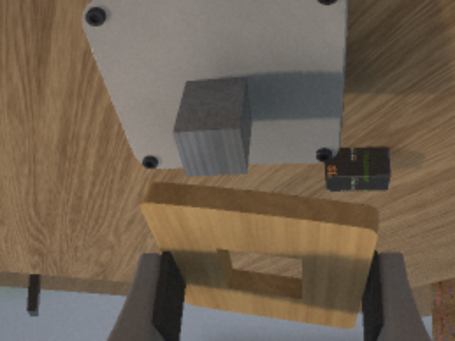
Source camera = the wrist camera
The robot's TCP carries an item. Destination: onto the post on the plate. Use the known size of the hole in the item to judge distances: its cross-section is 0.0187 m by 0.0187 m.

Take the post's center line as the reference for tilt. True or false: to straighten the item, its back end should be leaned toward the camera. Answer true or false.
true

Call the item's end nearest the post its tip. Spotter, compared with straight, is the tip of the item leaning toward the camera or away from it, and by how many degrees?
Toward the camera, 2°

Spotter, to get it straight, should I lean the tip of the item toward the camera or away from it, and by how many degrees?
Away from the camera, 2°

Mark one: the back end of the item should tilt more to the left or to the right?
right

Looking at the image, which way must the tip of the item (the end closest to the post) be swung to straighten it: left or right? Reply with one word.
left

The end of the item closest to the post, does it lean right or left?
It leans right.

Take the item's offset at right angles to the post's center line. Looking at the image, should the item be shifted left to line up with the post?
Yes

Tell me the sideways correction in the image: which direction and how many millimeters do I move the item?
Left, 16 mm

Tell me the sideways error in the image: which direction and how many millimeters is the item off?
Right, 16 mm
